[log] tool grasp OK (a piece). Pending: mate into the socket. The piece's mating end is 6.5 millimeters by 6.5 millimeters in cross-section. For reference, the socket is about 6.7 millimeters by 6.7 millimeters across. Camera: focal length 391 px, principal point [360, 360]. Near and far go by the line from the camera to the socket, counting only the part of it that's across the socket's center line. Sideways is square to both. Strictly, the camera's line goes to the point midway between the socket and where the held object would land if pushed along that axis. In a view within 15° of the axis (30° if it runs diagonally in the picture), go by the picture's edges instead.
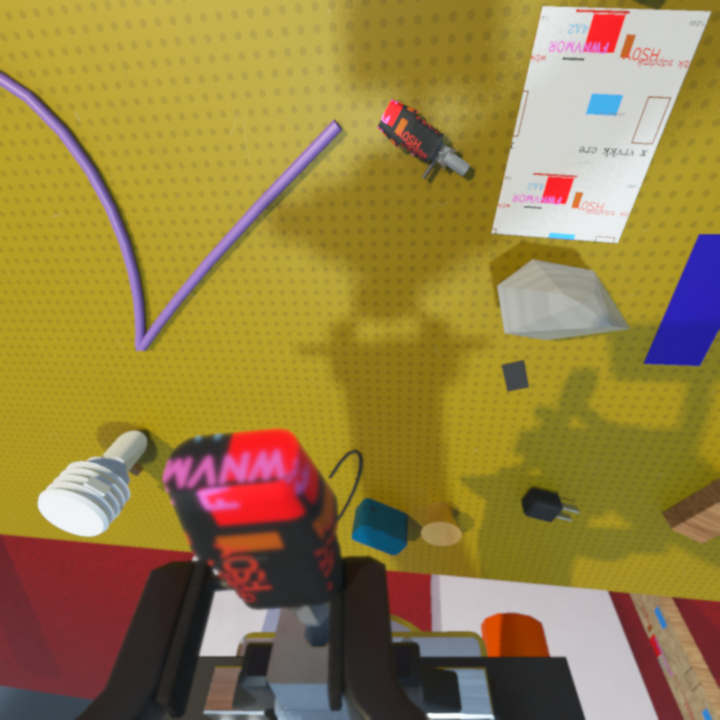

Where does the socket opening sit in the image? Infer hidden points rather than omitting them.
[320, 628]
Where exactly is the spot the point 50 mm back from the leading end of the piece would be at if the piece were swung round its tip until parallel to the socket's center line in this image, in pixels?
[252, 418]
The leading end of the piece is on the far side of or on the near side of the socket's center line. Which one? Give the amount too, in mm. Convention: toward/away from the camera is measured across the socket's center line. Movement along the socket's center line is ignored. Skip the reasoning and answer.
0.0 mm
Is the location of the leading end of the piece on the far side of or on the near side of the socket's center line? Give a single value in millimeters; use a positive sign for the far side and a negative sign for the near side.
0.0
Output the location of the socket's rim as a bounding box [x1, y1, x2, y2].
[304, 612, 336, 646]
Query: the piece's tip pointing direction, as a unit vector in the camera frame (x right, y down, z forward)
[0.09, 0.74, 0.67]
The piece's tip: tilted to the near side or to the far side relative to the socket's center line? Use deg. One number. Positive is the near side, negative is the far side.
-11
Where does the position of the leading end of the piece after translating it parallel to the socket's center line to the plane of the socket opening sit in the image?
[320, 628]
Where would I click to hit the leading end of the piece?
[313, 608]
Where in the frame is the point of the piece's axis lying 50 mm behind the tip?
[243, 479]
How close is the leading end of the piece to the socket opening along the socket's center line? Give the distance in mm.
8.2 mm
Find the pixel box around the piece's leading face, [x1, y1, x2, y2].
[297, 590, 329, 627]
